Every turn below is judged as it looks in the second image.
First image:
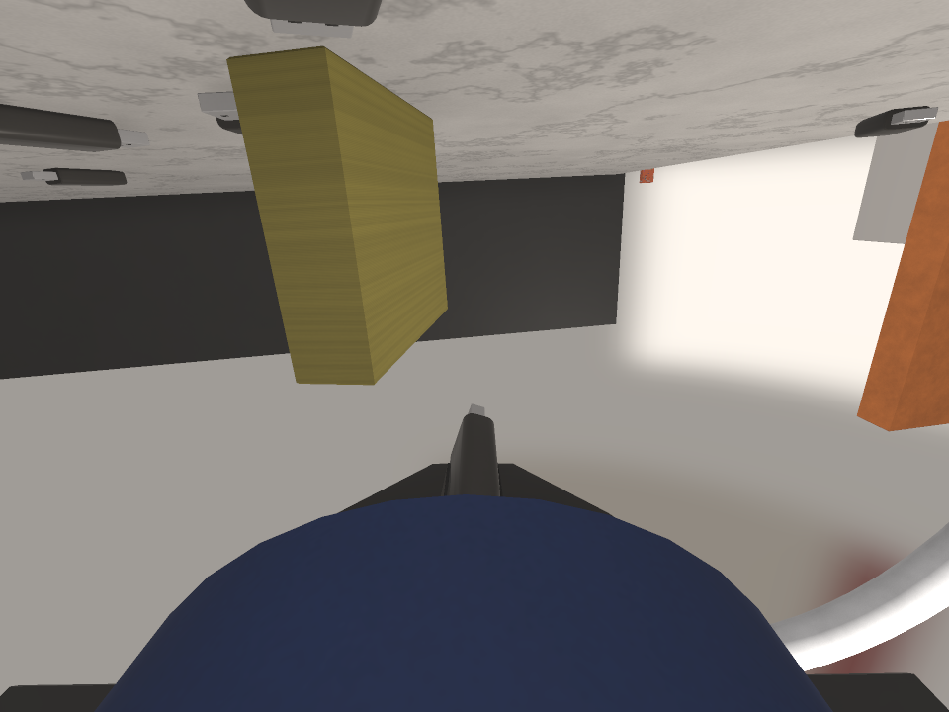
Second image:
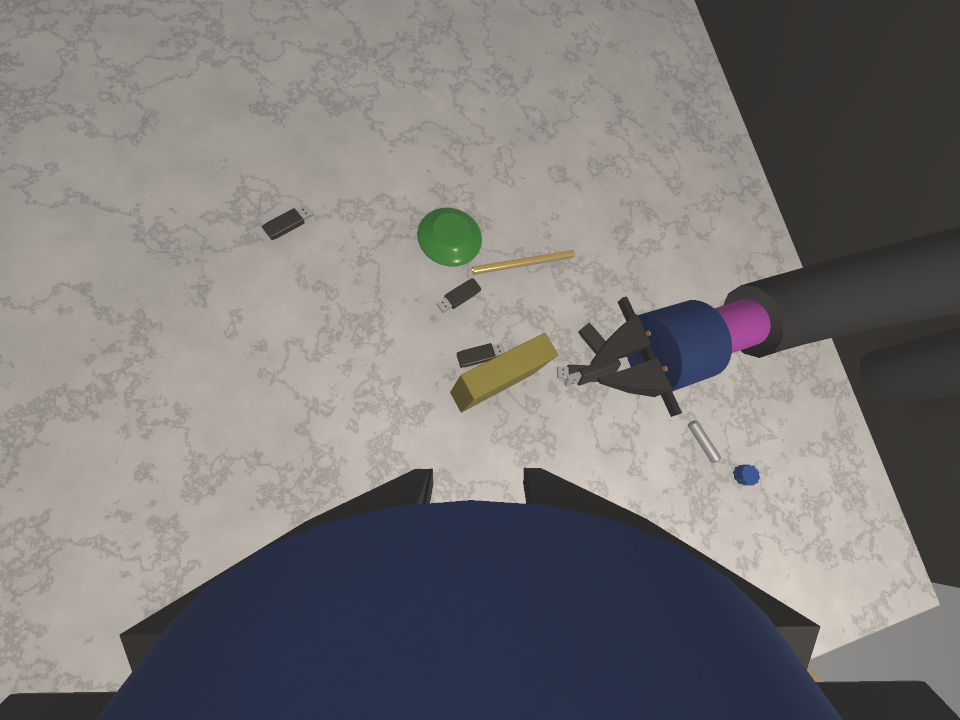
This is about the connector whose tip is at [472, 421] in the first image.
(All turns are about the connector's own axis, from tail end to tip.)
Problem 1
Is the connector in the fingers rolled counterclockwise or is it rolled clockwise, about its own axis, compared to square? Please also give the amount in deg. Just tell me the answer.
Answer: counterclockwise, 17.8 deg
